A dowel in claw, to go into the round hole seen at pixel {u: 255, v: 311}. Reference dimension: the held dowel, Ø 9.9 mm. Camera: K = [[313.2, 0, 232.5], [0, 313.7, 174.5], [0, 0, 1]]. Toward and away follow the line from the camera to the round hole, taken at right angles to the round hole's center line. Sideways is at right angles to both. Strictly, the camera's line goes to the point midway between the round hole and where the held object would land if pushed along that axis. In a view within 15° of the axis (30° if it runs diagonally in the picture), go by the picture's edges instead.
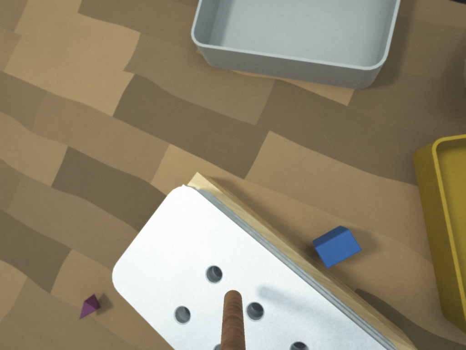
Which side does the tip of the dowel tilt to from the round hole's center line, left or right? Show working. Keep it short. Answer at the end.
Tip at (232, 299)
30 mm back along its center line: (232, 325)
If it were straight, that would be at (218, 317)
The difference has a component of 16.2 px right
At about 2.27 px/mm, that's 16.2 / 2.27 = 7.1 mm
Its tail end leans asin(7.1 / 30) = 14° that way, so its tip points left
So: left
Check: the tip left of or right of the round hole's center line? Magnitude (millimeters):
14.5 mm left
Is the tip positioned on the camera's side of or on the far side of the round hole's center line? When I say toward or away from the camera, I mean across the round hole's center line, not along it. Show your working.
Tip at (232, 299), round hole at (255, 311)
Gap along the axis ≈ 30.0 mm
Pushed straight in, it lands at (243, 285)
Its miss has a component of 14.4 px towards the camera
Scale that way ≈ 1.57 px/mm
Offset = 14.4 / 1.57 = 9.2 mm
So: camera's side
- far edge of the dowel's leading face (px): (228, 306)
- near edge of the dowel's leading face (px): (237, 291)
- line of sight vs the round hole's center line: 19 degrees
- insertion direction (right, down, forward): [0.21, 0.11, 0.97]
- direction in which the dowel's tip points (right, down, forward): [0.00, 0.00, 1.00]
